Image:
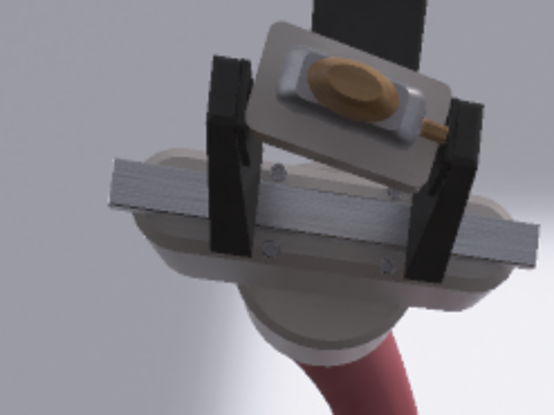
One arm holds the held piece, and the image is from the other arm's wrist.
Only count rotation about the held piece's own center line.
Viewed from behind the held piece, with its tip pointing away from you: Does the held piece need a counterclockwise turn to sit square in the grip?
no

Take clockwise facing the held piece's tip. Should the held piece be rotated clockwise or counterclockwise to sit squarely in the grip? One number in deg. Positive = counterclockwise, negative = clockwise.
10

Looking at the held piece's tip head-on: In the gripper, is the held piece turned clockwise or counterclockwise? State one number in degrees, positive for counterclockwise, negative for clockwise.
-10

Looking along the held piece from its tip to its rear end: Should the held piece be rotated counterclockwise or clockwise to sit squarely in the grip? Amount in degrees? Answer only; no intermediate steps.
counterclockwise, 10°
